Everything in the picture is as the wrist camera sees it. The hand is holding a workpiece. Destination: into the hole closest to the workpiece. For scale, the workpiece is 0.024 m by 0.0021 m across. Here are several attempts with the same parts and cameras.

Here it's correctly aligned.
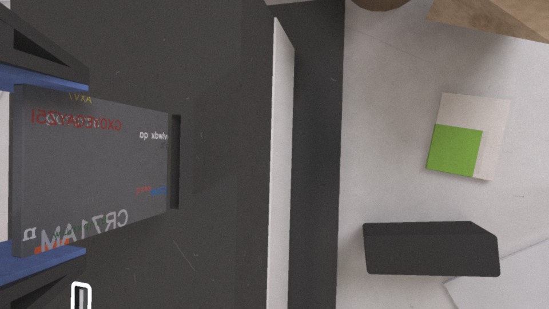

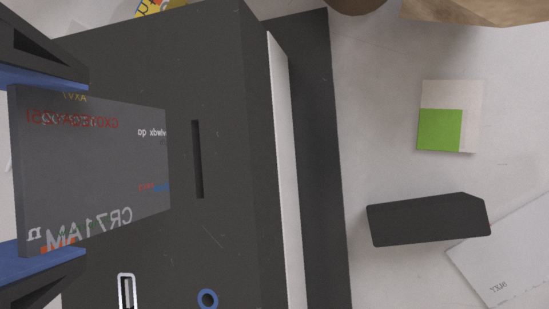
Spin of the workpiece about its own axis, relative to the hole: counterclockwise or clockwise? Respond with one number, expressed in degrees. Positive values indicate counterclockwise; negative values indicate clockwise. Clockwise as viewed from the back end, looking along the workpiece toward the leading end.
-2.4

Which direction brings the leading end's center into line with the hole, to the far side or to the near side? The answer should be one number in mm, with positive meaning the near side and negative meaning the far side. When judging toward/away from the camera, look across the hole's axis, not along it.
-2.4

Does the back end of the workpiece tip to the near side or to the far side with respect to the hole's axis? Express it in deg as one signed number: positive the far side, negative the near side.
-0.2

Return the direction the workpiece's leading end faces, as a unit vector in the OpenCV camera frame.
[0.27, -0.04, 0.96]

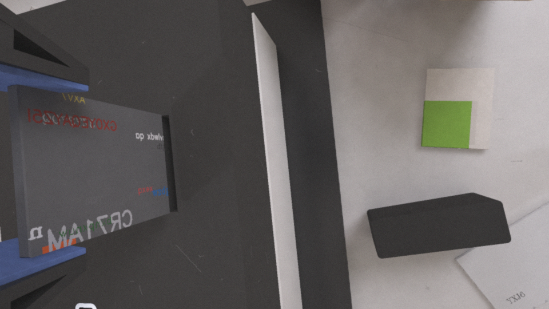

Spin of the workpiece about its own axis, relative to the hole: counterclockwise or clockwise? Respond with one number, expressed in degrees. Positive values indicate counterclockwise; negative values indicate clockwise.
0.0

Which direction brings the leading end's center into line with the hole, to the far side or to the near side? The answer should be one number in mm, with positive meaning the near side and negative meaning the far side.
0.0

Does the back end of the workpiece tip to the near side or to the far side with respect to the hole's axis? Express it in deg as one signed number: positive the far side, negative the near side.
0.0

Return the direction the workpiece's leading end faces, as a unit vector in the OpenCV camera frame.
[0.24, 0.00, 0.97]

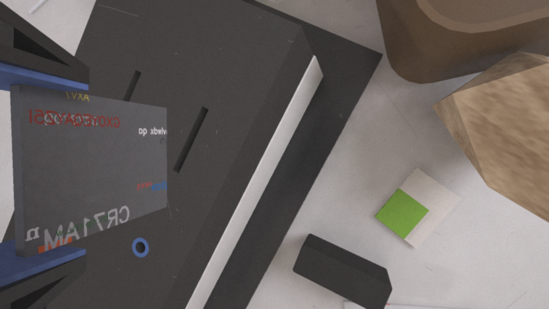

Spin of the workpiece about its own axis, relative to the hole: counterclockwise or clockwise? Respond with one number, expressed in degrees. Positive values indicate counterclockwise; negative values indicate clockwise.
26.4

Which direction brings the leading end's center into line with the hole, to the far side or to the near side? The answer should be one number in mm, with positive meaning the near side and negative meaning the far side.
-9.0

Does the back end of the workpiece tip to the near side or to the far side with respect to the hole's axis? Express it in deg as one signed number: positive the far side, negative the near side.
-0.2

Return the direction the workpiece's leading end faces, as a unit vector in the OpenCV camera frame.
[0.26, -0.05, 0.96]

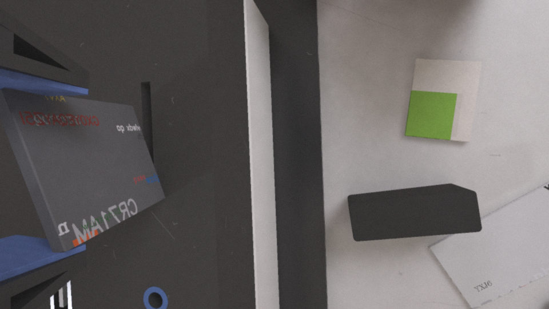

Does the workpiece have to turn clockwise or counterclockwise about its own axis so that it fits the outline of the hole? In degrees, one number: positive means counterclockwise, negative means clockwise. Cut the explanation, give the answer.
-15.4

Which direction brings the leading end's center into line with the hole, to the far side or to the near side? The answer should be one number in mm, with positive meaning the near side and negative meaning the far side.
-0.7

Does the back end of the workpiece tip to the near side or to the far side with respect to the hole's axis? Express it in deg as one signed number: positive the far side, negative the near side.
-9.2

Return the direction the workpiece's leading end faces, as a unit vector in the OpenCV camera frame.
[0.07, -0.09, 0.99]

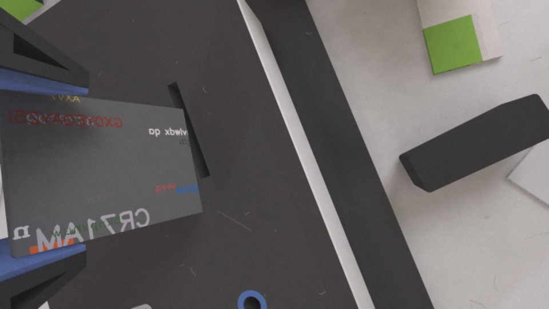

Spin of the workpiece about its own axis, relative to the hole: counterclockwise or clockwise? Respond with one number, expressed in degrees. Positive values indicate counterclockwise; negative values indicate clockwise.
-6.8

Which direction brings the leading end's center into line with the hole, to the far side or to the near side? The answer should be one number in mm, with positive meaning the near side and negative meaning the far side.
-2.7

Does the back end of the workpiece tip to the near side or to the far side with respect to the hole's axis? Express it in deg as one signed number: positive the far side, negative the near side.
20.0

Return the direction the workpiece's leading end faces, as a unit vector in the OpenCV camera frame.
[0.58, -0.03, 0.82]

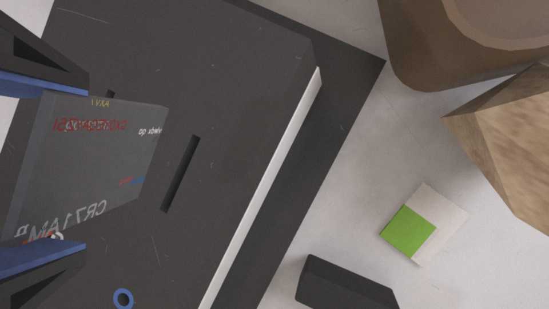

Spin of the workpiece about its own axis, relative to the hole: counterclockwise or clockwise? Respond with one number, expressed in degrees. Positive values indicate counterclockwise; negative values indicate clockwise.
3.8

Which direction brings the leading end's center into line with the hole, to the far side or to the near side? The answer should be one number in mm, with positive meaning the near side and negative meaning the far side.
0.5

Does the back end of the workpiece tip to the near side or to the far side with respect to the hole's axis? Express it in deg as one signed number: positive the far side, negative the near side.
-4.4

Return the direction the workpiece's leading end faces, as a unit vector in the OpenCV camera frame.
[0.11, -0.10, 0.99]
